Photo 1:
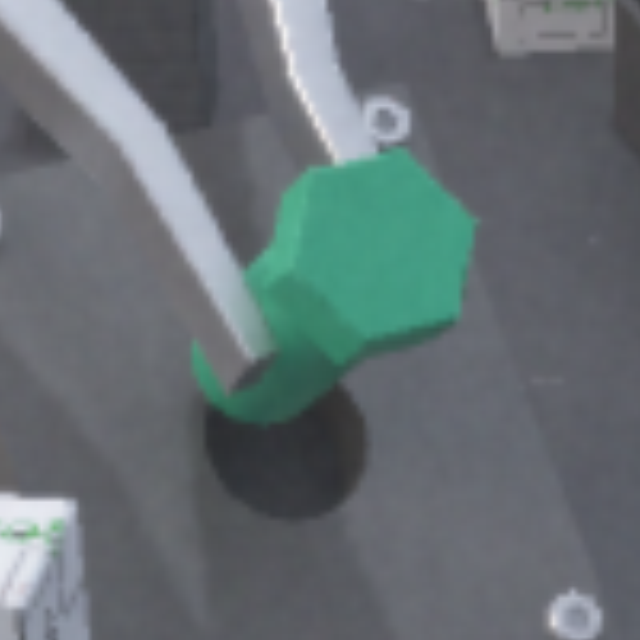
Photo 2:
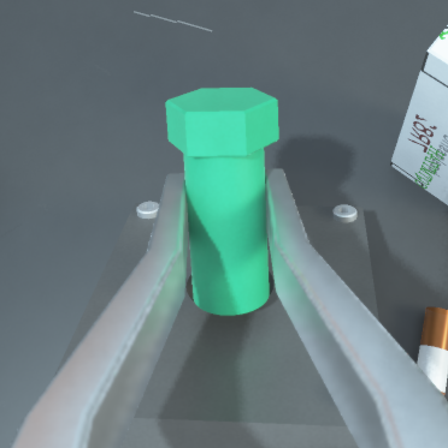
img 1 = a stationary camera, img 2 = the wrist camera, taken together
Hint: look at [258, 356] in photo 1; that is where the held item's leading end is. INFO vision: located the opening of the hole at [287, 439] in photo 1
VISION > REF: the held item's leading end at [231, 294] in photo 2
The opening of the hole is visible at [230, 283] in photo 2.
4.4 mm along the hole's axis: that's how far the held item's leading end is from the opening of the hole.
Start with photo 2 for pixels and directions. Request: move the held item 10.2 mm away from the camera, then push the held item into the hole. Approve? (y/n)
No. Tilt the held item's rear end 7° toward the camera, pivoting on its tip. Then make that move, and push it straight in.

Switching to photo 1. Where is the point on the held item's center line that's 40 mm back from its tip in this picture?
[365, 261]

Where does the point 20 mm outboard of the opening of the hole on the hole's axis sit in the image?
[329, 381]

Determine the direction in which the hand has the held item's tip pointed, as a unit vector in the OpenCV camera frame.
[-0.32, 0.16, 0.93]

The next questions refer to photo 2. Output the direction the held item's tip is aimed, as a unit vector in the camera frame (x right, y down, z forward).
[0.04, 0.96, 0.26]

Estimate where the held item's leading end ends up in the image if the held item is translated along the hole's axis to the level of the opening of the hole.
[232, 310]

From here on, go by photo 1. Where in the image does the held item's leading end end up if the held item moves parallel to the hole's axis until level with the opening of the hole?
[249, 369]

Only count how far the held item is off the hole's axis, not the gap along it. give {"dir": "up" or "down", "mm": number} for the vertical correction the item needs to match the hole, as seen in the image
{"dir": "down", "mm": 8.9}

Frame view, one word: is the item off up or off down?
up

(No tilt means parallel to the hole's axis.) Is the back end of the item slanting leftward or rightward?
It slants rightward.

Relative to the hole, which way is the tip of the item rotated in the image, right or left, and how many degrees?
Left, 4 degrees
